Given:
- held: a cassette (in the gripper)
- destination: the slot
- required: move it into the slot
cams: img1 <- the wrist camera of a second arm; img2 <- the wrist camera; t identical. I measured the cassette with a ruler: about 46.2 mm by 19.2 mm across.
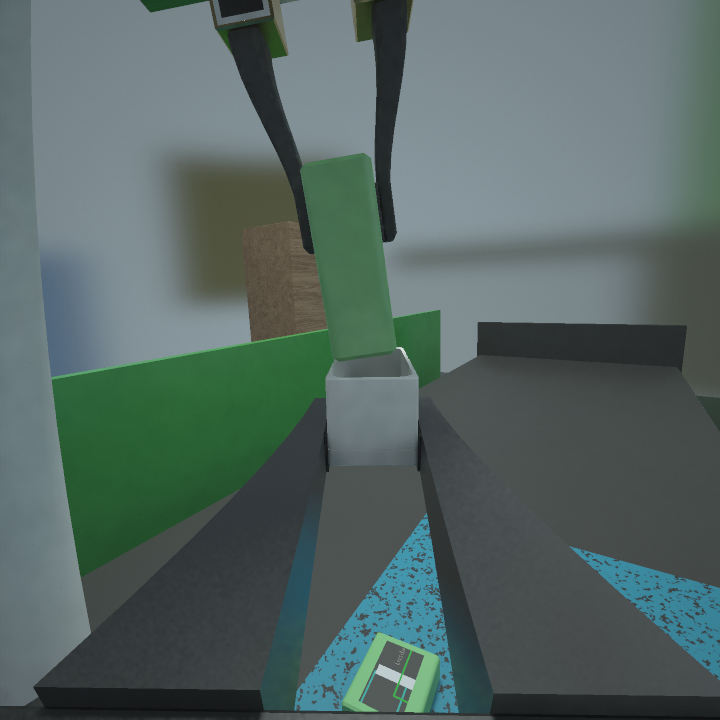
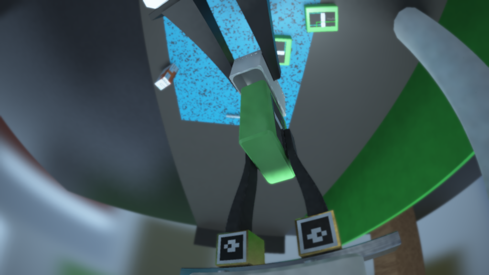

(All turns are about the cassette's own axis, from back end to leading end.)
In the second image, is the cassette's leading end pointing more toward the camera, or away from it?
Away
